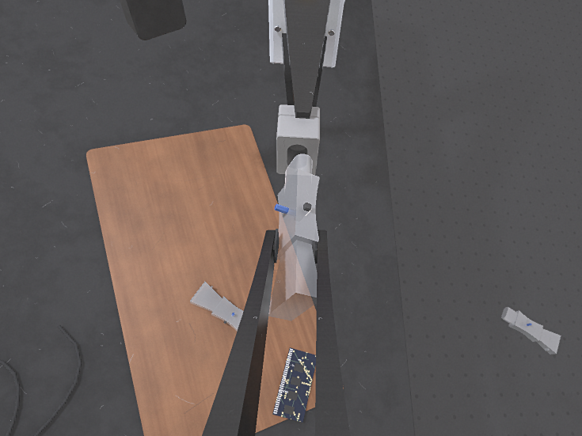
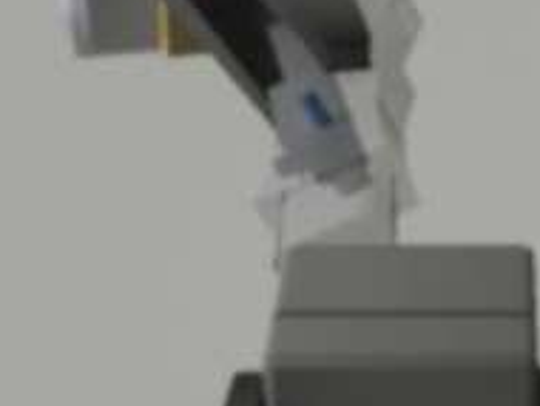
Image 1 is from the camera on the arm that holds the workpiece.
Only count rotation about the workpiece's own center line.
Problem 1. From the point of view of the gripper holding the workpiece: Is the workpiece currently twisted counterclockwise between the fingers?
no

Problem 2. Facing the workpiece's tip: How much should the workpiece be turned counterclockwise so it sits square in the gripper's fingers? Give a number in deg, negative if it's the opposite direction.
-30
